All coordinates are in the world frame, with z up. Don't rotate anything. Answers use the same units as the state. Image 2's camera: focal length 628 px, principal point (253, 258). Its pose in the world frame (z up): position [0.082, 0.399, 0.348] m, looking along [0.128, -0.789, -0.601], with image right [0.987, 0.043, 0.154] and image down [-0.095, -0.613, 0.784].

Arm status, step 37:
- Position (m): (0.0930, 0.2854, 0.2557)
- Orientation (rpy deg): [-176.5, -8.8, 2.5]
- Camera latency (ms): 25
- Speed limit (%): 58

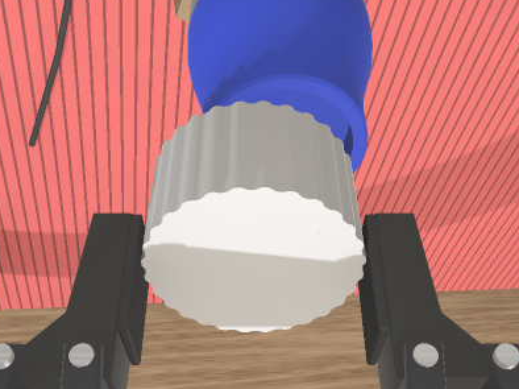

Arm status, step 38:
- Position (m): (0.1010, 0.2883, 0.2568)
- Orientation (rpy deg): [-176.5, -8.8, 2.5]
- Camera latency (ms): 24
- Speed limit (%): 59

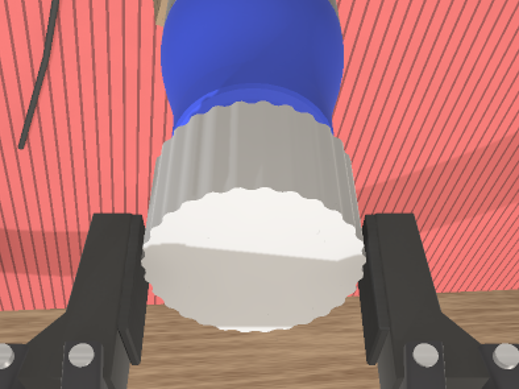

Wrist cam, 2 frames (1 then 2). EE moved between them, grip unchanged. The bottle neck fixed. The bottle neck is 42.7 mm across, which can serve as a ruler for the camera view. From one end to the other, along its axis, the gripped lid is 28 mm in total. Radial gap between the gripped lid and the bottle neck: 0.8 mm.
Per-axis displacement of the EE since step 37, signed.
(0.0080, 0.0029, 0.0011)
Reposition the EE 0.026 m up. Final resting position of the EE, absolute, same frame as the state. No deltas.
(0.1010, 0.2883, 0.2828)
